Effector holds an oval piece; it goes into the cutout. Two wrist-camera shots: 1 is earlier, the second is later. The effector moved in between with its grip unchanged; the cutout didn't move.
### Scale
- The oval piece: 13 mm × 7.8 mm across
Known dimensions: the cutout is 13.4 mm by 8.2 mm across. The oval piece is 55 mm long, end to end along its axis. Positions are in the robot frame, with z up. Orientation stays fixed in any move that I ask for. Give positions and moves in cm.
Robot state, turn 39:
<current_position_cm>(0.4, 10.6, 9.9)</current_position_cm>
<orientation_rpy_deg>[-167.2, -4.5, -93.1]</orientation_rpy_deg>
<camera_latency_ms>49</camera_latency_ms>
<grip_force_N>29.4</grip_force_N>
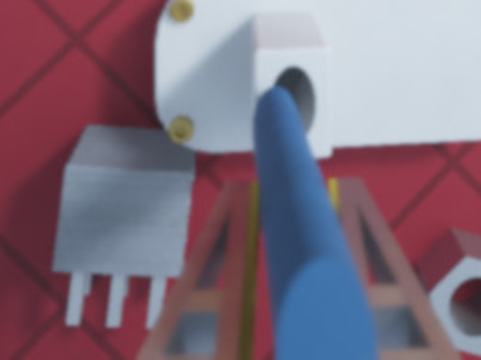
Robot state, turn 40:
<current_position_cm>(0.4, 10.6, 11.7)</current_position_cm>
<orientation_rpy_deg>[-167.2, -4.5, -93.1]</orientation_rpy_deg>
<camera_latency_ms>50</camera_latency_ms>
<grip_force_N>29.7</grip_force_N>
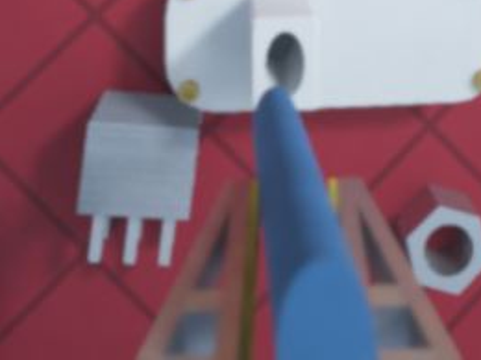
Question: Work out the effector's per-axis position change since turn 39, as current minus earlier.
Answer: (0.0, 0.0, 1.8)
